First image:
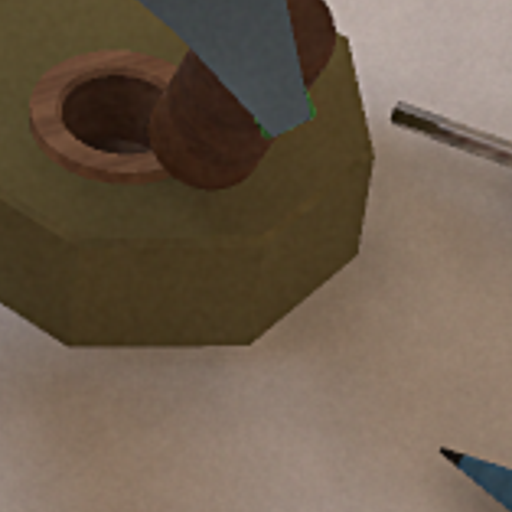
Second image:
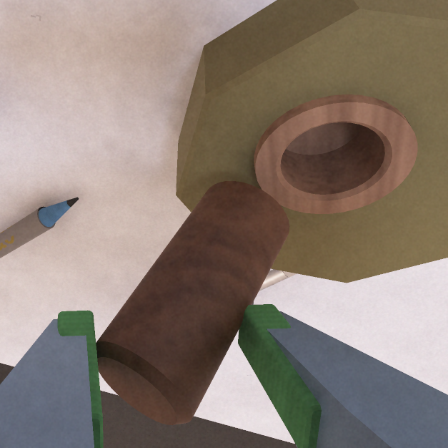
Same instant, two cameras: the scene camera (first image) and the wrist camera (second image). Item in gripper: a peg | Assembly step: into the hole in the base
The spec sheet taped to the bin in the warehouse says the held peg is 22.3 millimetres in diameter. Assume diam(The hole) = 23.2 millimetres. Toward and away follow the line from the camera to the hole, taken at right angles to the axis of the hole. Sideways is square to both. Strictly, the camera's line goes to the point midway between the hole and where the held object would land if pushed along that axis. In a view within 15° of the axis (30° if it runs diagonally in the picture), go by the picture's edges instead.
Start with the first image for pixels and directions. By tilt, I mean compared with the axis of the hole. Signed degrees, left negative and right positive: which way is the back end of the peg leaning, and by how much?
+10°
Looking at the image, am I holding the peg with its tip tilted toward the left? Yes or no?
Yes
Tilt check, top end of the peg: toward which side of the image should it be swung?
Left
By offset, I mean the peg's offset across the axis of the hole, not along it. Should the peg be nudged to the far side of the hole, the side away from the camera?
Yes
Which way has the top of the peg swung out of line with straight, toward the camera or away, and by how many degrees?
Toward the camera, 24°
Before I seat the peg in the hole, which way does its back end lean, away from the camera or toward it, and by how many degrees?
Toward the camera, by 24 degrees.
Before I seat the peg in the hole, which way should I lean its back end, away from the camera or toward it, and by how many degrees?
Away from the camera, by 24 degrees.
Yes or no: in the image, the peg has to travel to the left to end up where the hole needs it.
Yes
